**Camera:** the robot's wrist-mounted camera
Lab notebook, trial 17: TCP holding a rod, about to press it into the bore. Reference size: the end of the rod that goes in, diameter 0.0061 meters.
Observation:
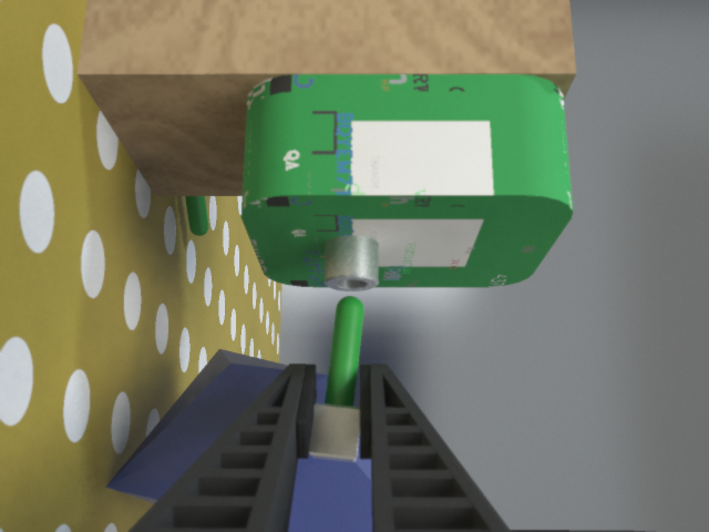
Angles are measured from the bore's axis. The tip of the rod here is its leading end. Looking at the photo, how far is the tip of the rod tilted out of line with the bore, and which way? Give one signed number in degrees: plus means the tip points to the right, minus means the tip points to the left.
5.9°

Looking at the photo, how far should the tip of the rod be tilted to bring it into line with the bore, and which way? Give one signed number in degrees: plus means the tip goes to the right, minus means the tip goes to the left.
-5.9°
